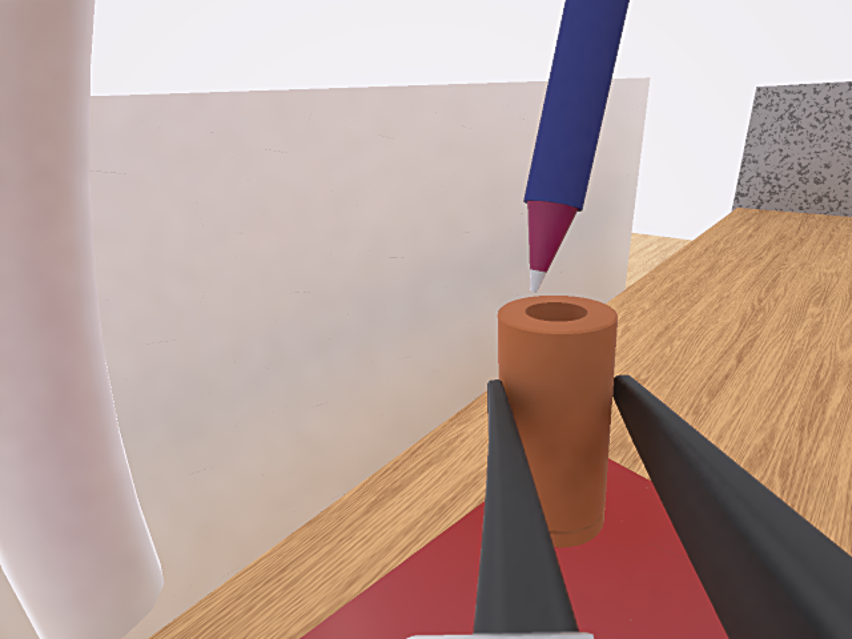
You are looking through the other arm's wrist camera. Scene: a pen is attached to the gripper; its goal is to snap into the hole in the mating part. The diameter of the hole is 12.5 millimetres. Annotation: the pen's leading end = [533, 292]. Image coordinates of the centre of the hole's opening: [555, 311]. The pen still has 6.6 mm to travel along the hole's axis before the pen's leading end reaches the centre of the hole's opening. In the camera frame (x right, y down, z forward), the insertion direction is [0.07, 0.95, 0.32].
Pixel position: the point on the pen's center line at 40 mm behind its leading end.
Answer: [581, 71]
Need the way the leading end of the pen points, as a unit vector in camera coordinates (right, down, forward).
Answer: [-0.18, 0.97, 0.13]
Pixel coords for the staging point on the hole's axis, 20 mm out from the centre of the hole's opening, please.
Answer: [558, 213]
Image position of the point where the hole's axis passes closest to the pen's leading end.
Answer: [556, 280]
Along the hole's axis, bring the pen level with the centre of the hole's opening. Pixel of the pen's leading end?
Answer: [533, 324]
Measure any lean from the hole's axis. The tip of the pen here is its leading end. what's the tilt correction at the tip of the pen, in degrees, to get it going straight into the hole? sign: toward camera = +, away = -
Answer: -14°
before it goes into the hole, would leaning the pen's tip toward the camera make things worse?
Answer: yes
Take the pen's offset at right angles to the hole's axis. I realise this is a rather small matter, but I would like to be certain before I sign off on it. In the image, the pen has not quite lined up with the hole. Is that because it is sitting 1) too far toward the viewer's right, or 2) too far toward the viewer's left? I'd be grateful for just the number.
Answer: 2
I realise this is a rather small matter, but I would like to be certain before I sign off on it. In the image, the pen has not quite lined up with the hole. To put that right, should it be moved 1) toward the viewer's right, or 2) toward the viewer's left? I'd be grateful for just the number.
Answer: 1
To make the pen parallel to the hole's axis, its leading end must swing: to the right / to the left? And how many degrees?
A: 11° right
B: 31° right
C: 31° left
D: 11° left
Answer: A
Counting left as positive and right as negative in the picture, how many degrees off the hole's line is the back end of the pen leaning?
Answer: -11°
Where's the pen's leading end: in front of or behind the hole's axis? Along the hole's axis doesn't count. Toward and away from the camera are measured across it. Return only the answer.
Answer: In front
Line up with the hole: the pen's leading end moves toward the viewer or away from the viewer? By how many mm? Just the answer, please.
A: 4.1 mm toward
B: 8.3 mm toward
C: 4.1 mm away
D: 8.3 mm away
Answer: D
